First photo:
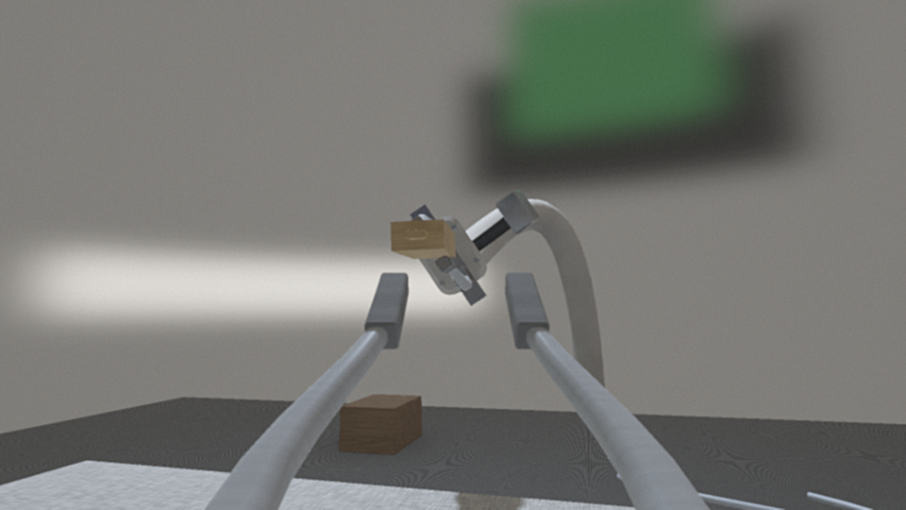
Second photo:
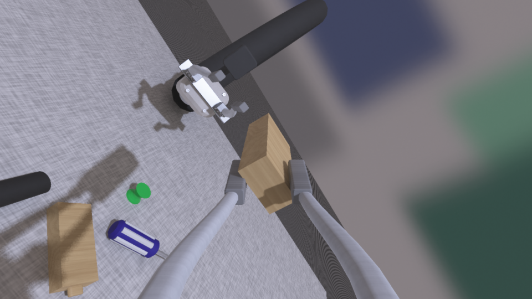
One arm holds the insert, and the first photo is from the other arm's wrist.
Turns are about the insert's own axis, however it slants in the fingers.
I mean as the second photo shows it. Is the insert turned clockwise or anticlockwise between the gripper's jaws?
anticlockwise
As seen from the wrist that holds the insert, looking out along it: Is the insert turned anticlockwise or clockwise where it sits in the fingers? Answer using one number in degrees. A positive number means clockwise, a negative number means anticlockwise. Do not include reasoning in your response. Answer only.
-32
